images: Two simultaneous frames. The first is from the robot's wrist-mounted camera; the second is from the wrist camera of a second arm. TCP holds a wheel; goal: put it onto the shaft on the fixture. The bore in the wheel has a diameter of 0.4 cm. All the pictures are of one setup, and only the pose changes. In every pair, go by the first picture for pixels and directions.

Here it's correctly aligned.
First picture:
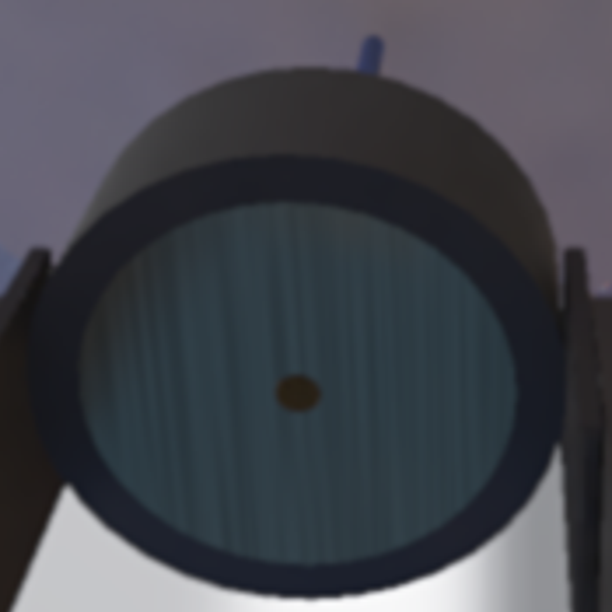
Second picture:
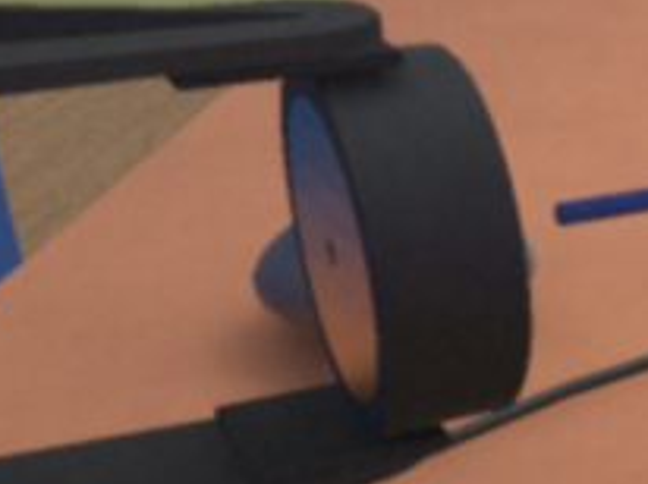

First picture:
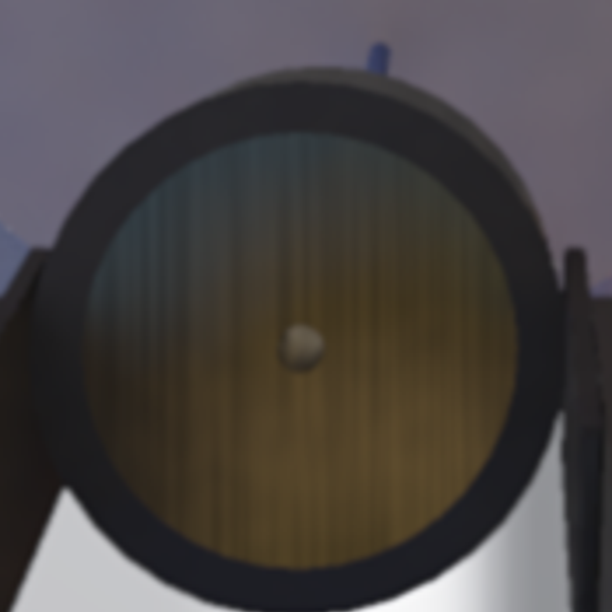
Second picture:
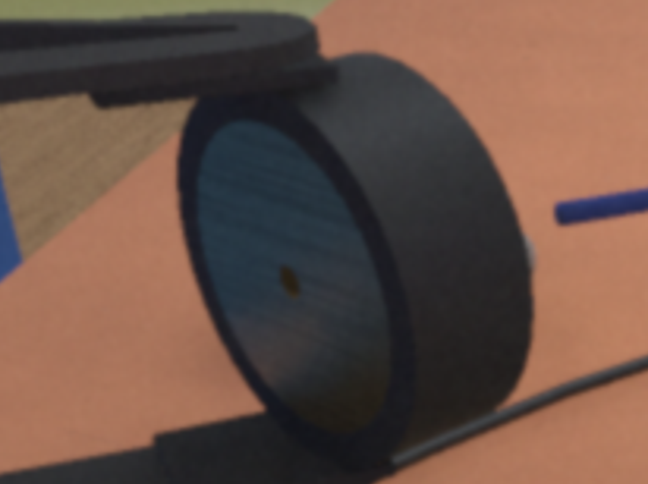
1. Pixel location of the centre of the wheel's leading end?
(322, 299)

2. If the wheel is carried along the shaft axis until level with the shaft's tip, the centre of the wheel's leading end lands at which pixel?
(343, 198)

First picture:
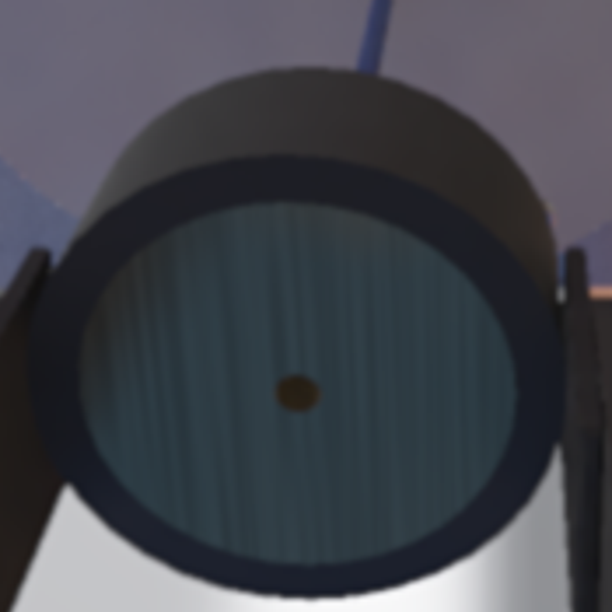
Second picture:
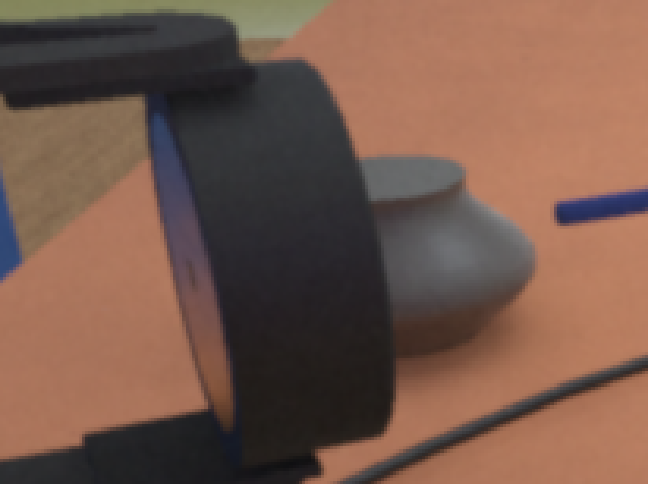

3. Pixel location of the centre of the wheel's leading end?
(323, 277)

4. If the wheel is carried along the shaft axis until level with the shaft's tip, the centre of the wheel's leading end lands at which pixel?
(352, 142)

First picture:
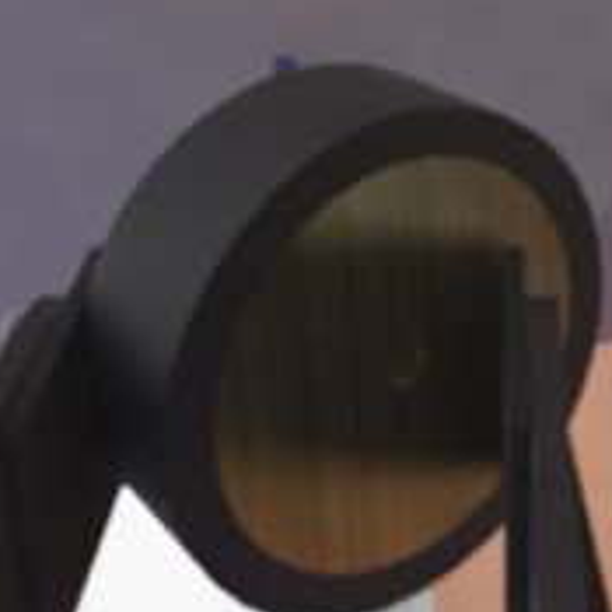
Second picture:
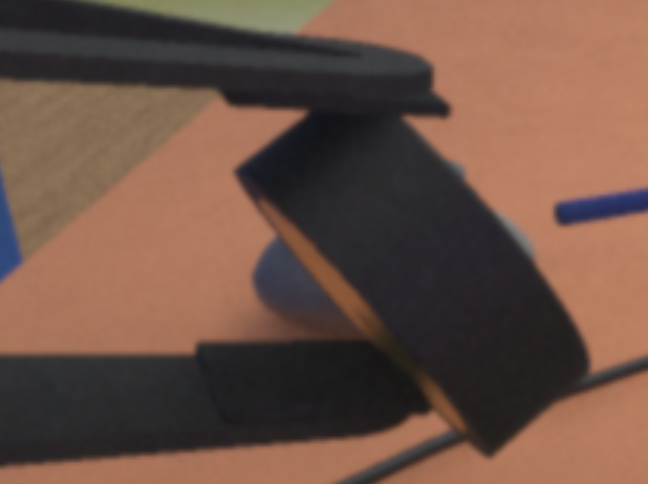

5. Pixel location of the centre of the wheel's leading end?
(306, 293)

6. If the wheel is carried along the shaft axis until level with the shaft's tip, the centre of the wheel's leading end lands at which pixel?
(302, 235)
